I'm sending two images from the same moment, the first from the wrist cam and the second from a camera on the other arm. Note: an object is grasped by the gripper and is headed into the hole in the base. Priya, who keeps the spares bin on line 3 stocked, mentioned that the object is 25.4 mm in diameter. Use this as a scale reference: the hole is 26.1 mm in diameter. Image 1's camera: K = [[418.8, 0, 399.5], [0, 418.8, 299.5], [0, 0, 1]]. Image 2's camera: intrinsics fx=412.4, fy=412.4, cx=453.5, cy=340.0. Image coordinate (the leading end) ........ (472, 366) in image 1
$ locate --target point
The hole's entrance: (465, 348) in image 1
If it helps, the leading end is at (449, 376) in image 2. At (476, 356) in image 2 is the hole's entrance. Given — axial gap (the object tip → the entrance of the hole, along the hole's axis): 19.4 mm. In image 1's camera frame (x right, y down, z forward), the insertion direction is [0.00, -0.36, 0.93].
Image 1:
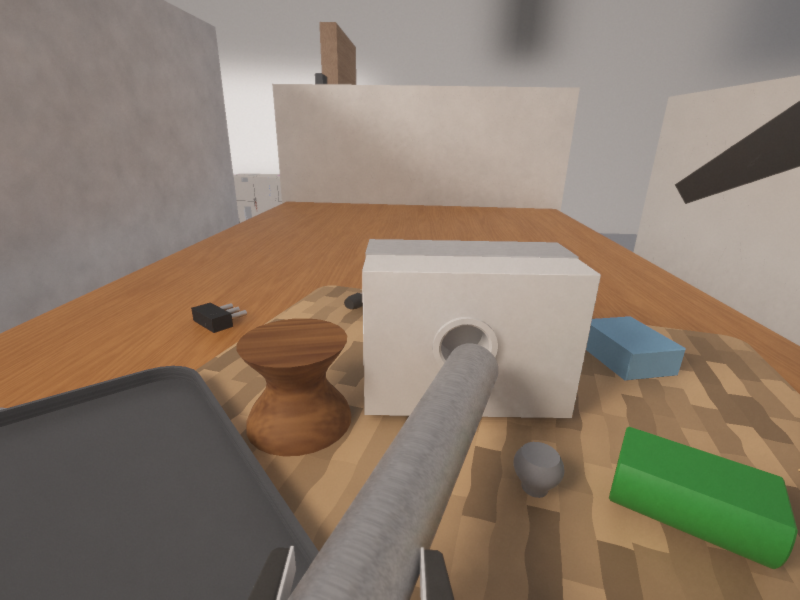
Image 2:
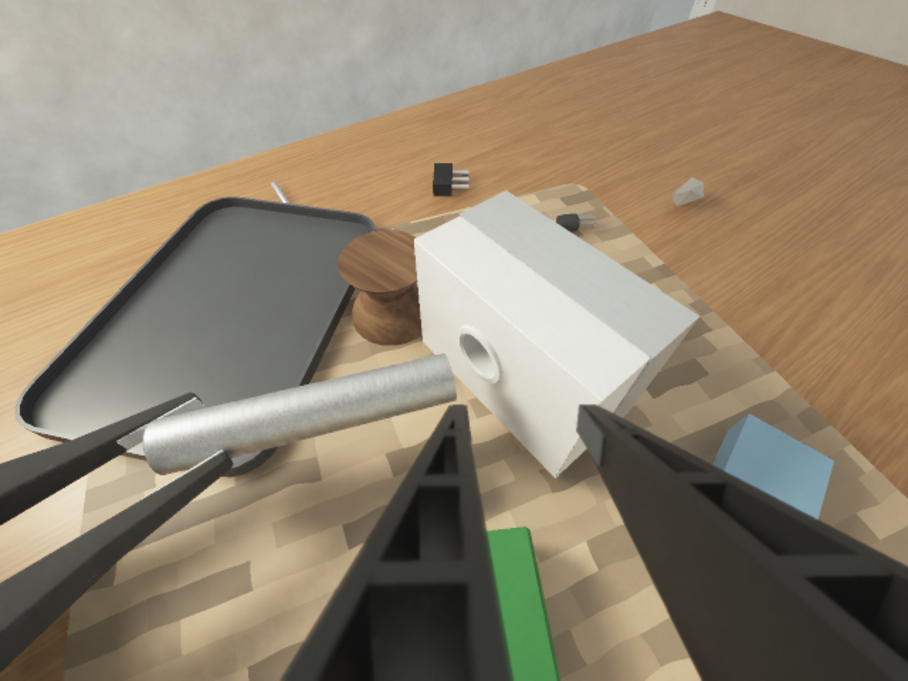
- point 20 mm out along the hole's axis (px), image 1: (471, 367)
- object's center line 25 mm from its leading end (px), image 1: (459, 392)
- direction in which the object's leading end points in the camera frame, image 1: [0.39, -0.32, 0.87]
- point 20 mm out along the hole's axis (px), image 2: (447, 376)
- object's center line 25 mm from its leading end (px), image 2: (402, 388)
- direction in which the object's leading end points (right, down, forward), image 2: [0.96, -0.22, 0.19]
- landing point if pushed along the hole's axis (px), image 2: (477, 357)
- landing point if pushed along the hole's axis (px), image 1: (467, 348)

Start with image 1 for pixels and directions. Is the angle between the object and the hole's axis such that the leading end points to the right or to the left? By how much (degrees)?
21° right

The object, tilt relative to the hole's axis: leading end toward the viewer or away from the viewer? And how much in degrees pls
9° away

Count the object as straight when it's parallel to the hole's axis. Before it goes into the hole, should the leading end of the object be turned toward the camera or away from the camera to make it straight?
toward

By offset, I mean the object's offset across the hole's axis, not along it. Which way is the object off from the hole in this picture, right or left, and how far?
Right, 0.9 mm

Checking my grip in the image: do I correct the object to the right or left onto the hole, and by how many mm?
Left, 0.9 mm
